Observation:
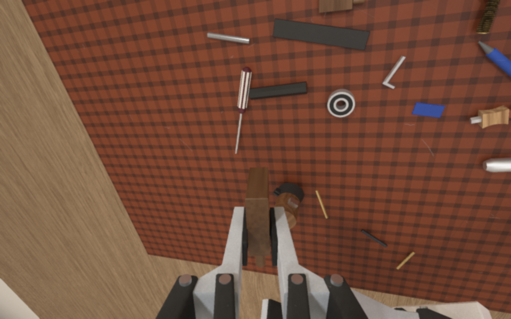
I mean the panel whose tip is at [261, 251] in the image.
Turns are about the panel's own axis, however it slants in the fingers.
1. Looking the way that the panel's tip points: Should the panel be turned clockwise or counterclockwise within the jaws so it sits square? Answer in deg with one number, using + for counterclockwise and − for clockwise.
2
